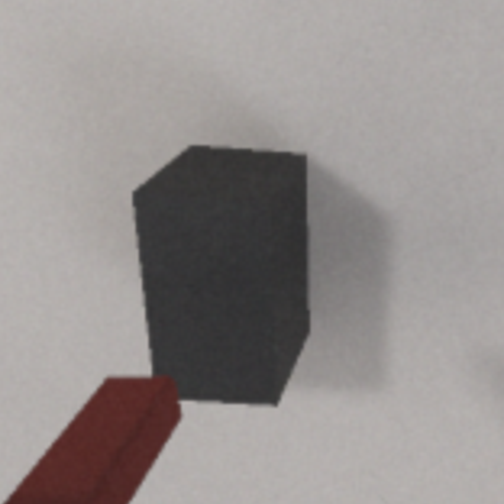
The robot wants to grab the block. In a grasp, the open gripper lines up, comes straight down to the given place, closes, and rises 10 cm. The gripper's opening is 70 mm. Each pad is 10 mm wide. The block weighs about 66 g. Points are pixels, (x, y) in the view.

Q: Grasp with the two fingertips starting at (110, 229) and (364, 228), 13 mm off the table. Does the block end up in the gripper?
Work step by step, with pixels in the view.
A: Way in: clear.
The fingers overlap it by 26 mm from their tips.
Width at the pads: 32 mm
Once gripped, the pads press on it about 5° from head-on.
Weight: about 66 g
Center of mass: (233, 272), 10 mm horizontally from the middle of where it's gripped
The pads can hold that.
Answer: Yes.
